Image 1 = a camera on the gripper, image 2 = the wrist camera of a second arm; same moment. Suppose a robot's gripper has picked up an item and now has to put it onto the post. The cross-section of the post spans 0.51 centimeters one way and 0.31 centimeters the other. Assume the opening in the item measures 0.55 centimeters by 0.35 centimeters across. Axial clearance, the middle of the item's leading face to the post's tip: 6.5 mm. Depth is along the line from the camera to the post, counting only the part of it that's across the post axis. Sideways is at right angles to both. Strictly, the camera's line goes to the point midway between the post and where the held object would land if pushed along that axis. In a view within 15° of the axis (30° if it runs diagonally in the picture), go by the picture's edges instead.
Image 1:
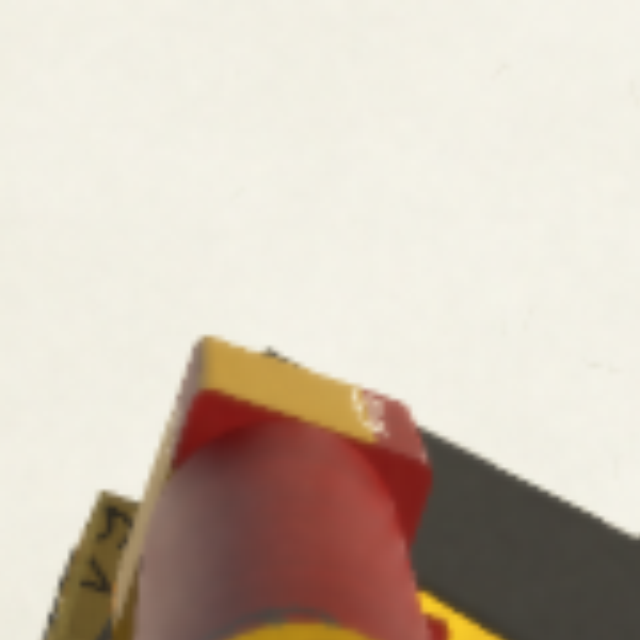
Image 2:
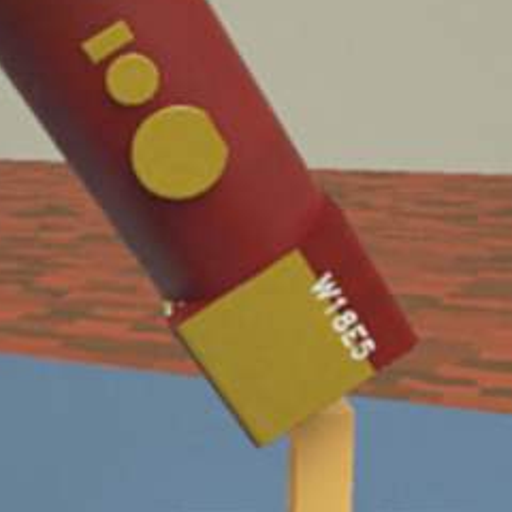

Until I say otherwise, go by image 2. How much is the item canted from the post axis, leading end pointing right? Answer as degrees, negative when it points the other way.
29
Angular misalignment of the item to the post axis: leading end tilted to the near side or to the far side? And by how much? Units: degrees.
Far side, 11 degrees
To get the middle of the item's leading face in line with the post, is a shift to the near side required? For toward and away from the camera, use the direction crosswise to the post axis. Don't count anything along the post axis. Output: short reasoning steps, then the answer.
Image 2: leading end at (317, 357), post at (320, 405)
Image 1: leading end at (265, 493), post at (198, 478)
Let g be the gap along the axis, d the offset away from image 2's camera, and s the offset to the right in image 2
s ≈ -0.4 mm
In image 2 it looks 3.8 mm out along the axis: 0.86 g + 0.51 d = 3.8
In image 1 it looks 3.7 mm across the axis (right is positive): -1.0 d + 0.07 s = 3.7
Solving: g = 6.6 mm, d = -3.7 mm
Final answer: No
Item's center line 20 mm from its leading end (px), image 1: (275, 609)
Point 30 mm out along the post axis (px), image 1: (284, 322)
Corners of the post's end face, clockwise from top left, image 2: (288, 399), (343, 393), (354, 411), (297, 418)
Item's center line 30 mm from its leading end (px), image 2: (119, 53)
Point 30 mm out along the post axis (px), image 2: (328, 66)
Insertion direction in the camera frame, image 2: [-0.01, 0.97, 0.25]
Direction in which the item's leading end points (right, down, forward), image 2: [0.48, 0.80, 0.35]
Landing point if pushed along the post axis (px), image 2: (315, 428)
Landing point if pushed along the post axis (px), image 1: (246, 521)
